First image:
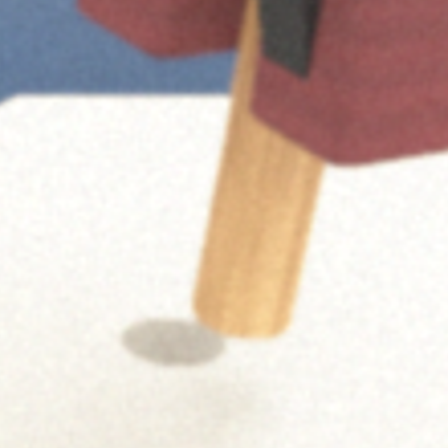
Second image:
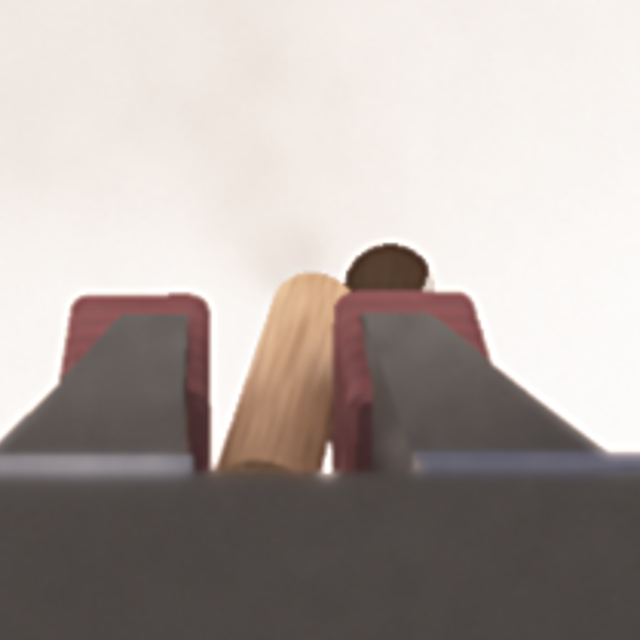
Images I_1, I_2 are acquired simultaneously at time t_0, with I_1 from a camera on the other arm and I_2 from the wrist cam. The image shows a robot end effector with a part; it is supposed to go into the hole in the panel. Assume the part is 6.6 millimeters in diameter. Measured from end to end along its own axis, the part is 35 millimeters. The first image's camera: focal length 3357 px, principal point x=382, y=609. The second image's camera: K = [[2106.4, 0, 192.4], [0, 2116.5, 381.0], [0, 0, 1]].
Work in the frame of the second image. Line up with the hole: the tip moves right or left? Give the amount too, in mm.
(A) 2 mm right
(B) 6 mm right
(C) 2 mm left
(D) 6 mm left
B

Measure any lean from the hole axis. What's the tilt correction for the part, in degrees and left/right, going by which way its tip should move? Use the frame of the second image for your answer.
8° left

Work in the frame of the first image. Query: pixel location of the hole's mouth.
x=174, y=341

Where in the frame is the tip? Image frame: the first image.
x=241, y=311

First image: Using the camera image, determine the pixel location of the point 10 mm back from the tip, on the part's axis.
x=269, y=174

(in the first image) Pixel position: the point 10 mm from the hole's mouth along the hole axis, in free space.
x=184, y=200

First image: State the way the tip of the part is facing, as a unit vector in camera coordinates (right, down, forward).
[-0.20, 0.78, 0.59]

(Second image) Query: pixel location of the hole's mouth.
x=388, y=286

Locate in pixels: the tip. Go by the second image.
x=313, y=313

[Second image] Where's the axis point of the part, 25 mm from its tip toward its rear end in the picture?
x=276, y=444

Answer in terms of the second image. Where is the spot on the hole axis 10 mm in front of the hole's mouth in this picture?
x=399, y=329

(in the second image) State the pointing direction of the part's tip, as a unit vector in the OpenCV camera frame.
[0.15, -0.36, 0.92]

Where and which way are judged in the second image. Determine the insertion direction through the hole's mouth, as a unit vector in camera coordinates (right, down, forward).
[0.01, -0.35, 0.94]

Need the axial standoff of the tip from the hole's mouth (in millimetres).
5 mm

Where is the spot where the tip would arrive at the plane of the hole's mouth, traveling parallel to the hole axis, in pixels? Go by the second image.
x=310, y=294

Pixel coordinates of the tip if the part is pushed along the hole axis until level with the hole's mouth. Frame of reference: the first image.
x=235, y=378
